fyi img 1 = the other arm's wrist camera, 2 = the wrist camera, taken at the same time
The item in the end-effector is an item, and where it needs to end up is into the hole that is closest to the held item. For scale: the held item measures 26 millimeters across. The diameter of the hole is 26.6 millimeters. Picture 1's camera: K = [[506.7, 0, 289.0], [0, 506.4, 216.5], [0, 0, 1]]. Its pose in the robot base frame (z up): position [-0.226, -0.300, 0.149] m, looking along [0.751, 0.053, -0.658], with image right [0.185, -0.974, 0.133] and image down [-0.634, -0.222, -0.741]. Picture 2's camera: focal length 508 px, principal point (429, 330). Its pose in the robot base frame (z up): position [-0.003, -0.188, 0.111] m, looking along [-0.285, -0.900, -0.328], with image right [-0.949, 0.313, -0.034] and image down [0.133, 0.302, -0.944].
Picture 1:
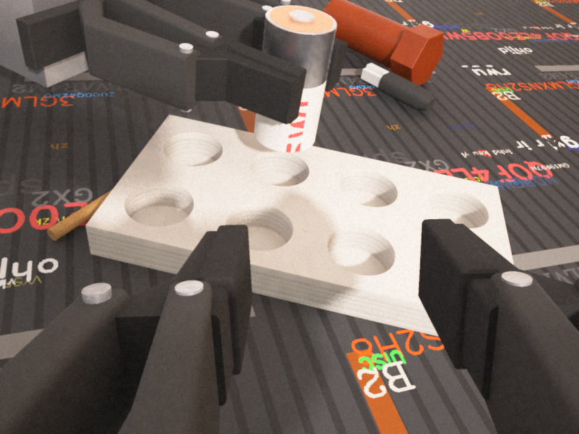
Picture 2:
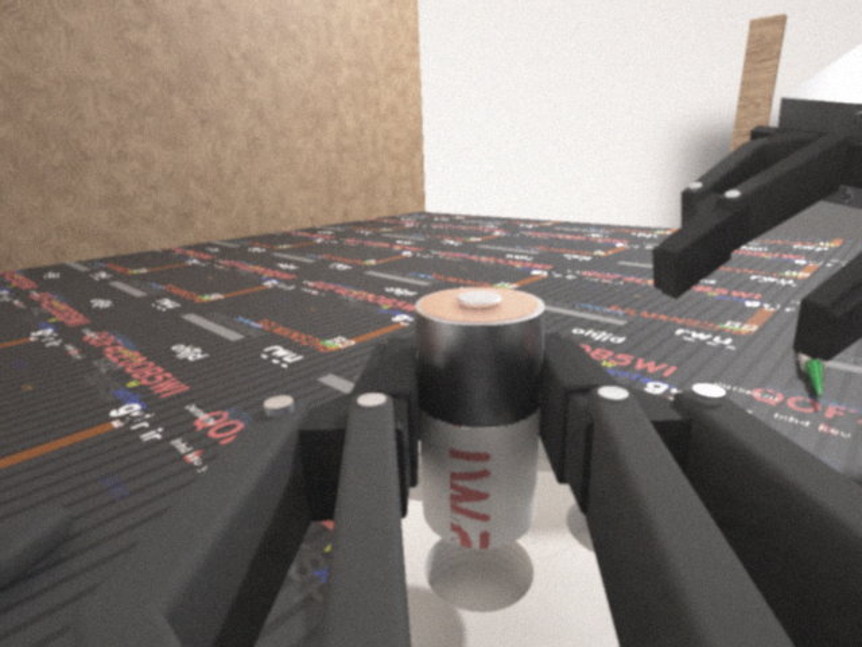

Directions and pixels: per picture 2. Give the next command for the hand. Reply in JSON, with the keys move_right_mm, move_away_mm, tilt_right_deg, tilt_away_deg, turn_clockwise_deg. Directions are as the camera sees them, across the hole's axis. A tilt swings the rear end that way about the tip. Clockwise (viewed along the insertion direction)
{"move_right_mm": 0.0, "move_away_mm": 0.3, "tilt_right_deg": 0, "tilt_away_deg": 0, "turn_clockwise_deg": 0}
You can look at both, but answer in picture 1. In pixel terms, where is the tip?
(284, 135)
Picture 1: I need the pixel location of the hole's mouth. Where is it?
(280, 167)
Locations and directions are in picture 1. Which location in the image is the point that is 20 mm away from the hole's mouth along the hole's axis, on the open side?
(285, 129)
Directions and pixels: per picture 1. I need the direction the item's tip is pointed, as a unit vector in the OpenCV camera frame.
[-0.13, 0.74, 0.66]
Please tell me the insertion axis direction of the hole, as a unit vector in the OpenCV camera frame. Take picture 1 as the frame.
[-0.13, 0.74, 0.66]
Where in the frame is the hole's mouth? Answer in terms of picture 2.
(478, 566)
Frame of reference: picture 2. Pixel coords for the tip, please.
(478, 509)
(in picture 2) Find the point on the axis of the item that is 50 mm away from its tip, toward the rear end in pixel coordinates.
(478, 302)
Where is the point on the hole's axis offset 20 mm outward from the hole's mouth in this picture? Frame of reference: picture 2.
(478, 497)
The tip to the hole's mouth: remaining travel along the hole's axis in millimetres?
17.0 mm
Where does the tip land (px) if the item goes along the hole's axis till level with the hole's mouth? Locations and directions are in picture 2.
(478, 566)
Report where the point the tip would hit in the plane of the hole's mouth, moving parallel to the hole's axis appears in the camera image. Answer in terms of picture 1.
(279, 167)
